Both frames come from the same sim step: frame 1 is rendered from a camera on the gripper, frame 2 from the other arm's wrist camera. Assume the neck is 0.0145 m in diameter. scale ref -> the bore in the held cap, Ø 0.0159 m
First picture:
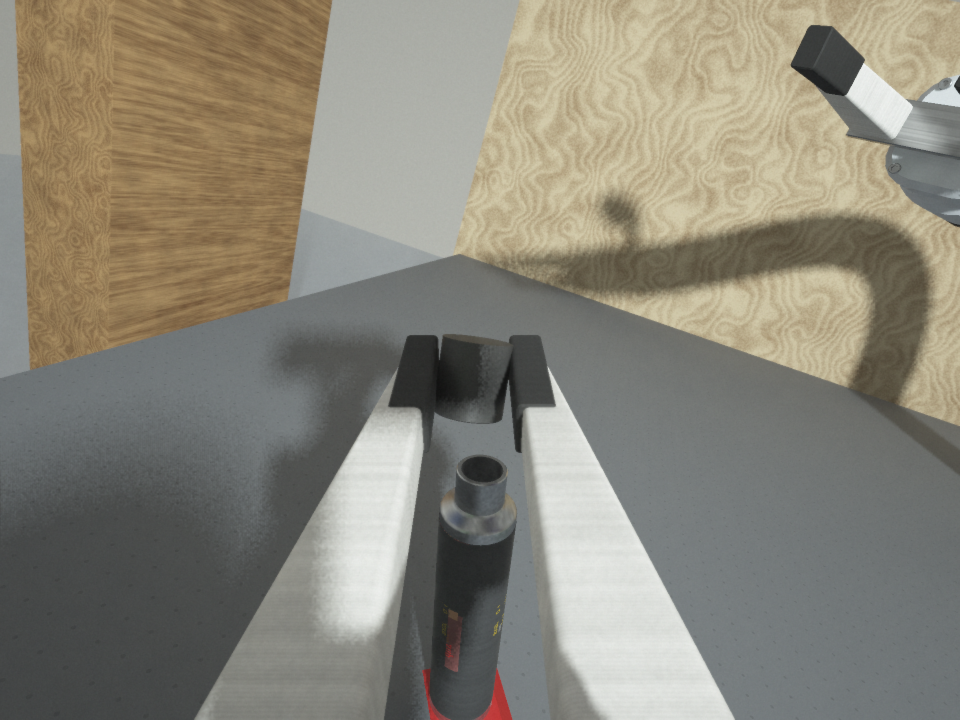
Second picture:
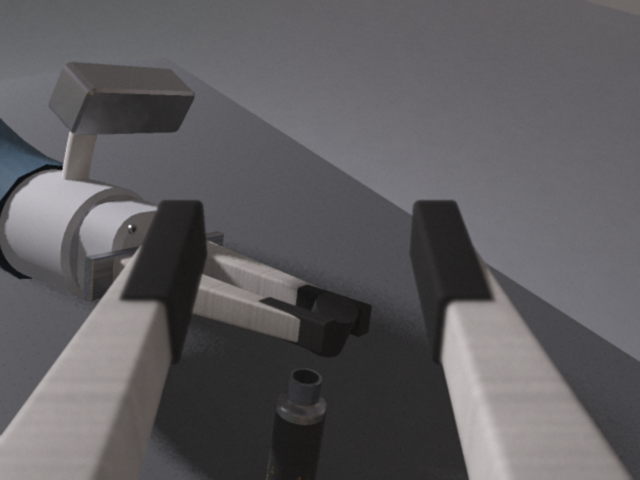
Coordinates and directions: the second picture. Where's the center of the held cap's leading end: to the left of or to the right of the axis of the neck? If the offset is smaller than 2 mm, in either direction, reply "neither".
Right
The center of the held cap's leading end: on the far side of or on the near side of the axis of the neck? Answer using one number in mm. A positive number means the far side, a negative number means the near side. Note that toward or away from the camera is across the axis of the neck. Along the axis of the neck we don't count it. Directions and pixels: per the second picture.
3.3
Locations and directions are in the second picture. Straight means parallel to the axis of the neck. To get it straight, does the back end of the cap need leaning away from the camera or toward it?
Away from the camera
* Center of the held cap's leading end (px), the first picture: (467, 414)
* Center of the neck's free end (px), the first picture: (482, 469)
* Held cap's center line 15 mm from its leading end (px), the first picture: (475, 359)
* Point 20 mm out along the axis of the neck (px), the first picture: (488, 407)
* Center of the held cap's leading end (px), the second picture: (321, 342)
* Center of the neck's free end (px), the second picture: (305, 376)
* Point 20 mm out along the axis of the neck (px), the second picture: (311, 336)
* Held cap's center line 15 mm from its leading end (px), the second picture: (333, 316)
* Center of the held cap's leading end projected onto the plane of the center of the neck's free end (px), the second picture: (316, 374)
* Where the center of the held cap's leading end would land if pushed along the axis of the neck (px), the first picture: (463, 463)
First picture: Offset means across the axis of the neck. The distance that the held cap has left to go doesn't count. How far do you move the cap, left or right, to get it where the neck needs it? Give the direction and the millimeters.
5.3 mm right
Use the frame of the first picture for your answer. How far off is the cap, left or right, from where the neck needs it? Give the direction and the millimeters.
5.3 mm left
